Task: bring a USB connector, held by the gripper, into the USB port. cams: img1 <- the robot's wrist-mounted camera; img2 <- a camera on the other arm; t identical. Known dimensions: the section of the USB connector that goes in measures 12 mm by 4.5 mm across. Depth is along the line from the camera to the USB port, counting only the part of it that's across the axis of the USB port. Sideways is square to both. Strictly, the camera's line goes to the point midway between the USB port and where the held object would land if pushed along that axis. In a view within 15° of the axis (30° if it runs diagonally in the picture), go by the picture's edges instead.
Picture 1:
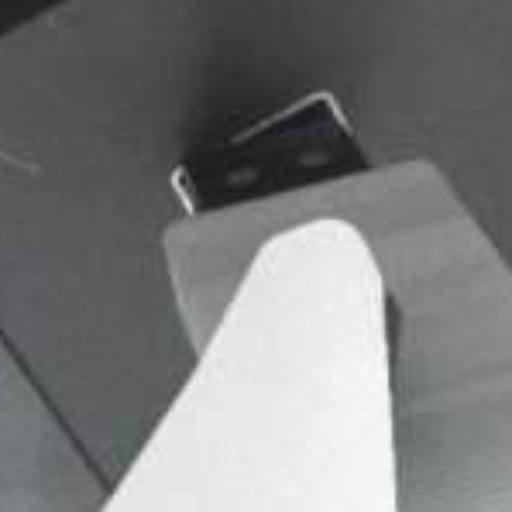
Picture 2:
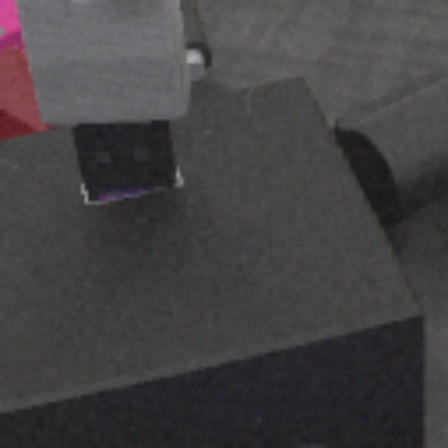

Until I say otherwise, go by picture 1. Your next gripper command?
Twist the USB connector 16 degrees counterclockwise, as seen from its rear end. Then slide it straight in.

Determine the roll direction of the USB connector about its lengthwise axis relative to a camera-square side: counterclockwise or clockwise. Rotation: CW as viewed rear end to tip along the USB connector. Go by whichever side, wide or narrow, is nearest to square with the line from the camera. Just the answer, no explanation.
clockwise

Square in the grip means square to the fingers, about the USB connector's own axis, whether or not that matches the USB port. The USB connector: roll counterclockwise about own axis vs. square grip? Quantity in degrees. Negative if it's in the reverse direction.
-15
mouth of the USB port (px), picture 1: [264, 161]
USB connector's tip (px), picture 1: [264, 162]
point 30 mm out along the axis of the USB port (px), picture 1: [376, 367]
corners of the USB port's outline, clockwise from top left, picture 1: [174, 176], [325, 94], [352, 147], [204, 228]
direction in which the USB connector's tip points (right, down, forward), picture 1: [-0.27, -0.52, 0.81]
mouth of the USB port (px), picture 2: [131, 183]
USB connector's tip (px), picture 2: [130, 180]
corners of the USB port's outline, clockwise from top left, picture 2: [84, 182], [173, 163], [179, 184], [88, 204]
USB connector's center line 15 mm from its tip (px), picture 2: [113, 86]
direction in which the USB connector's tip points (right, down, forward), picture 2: [0.08, 0.81, 0.58]
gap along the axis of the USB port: 0.05 cm
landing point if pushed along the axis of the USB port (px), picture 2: [131, 182]
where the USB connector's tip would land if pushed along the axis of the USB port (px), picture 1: [263, 160]
